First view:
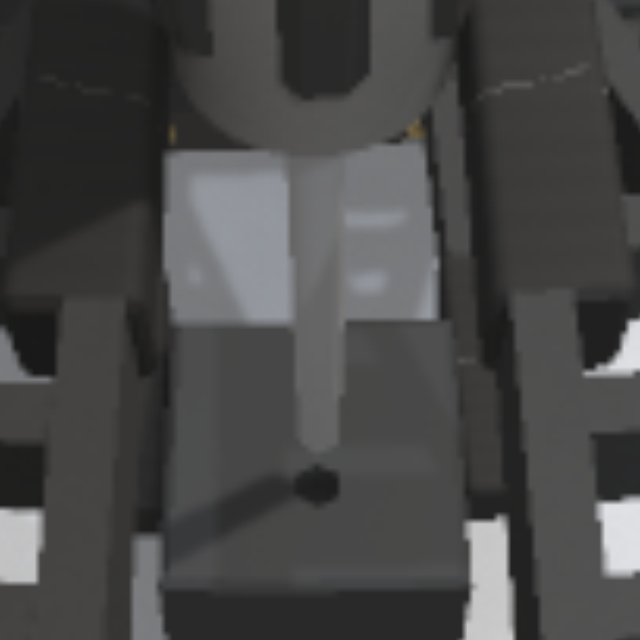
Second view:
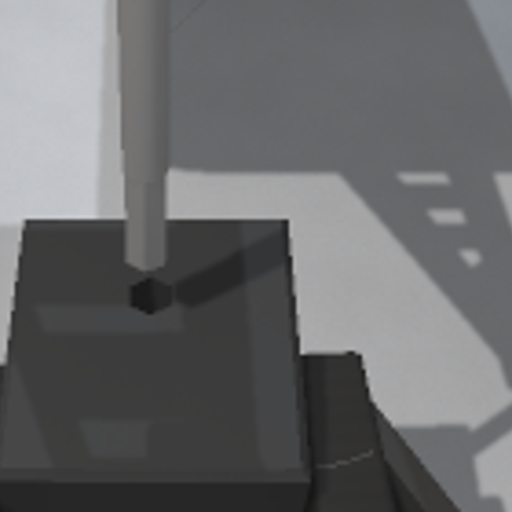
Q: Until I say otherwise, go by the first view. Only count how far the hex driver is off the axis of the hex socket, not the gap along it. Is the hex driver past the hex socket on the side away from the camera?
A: Yes

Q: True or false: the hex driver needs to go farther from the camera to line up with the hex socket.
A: False

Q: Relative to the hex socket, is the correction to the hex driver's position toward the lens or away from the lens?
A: Toward the lens

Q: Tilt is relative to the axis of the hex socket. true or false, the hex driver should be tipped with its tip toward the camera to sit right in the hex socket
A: true
